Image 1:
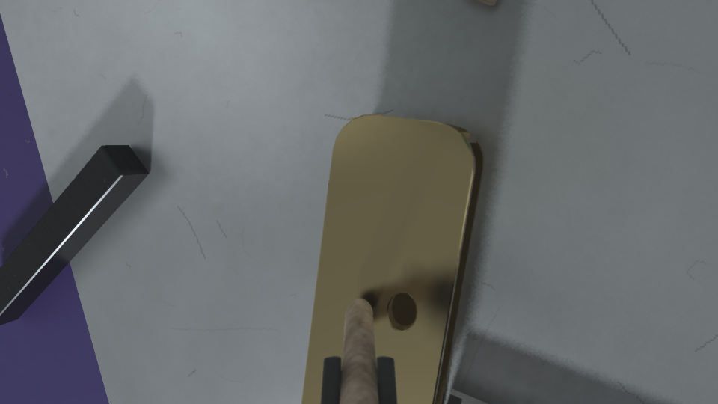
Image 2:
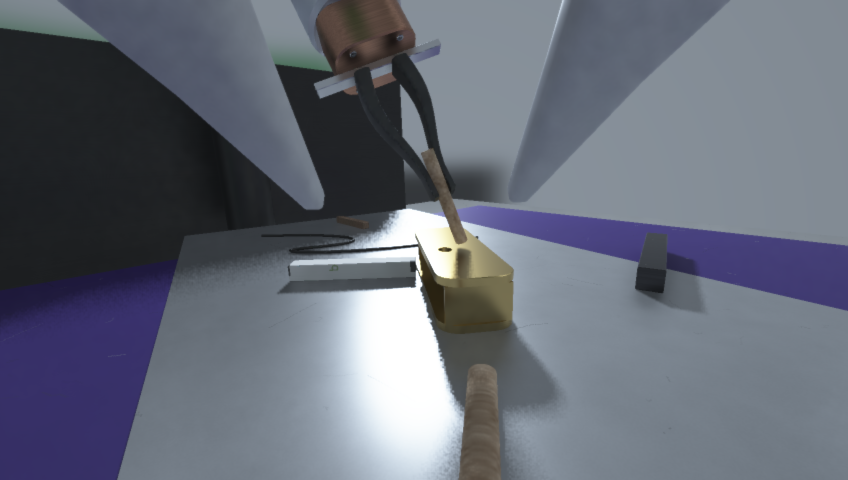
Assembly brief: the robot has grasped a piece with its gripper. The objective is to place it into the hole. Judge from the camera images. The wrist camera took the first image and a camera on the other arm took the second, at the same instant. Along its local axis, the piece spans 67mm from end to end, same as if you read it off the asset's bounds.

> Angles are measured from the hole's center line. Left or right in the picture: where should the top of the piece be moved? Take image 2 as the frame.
Right
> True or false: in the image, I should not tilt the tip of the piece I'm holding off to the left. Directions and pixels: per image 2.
False
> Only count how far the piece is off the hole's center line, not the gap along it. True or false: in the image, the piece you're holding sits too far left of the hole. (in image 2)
False
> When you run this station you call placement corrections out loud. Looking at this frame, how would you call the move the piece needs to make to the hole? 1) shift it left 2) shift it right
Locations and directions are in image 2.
1
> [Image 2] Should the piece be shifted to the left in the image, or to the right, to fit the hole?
It should be shifted to the left.
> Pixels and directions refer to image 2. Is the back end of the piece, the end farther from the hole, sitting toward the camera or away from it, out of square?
Toward the camera
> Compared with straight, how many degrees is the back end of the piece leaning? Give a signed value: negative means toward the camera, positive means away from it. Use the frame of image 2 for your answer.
-3°
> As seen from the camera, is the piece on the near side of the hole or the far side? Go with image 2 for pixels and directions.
far
